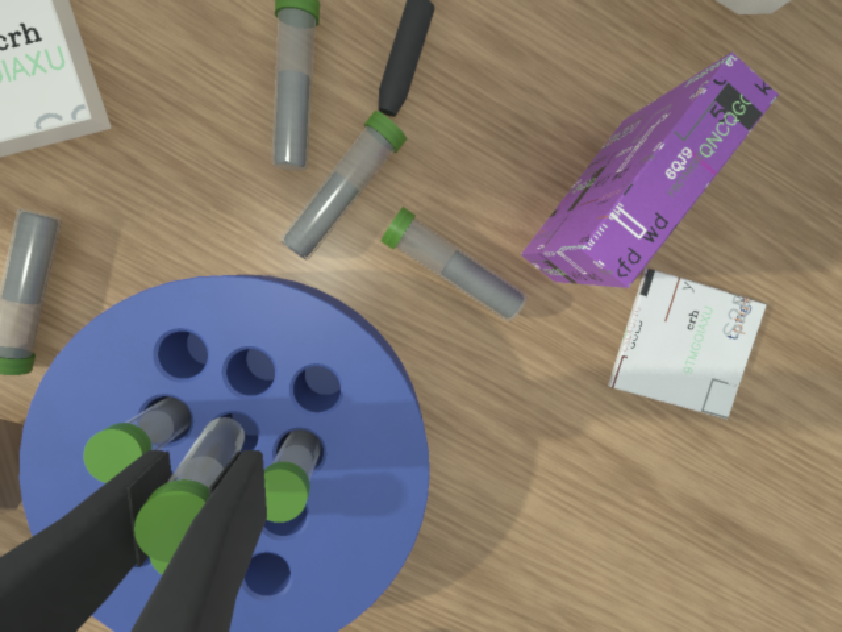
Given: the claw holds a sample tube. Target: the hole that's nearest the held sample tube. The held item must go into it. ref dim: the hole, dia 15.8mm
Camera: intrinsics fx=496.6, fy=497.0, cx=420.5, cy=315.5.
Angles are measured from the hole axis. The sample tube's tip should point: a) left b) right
b
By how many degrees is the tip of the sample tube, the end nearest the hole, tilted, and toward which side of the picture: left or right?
8° to the left
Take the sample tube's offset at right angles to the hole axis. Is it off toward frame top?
Yes
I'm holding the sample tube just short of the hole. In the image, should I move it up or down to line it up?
down
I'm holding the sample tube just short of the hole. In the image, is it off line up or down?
up
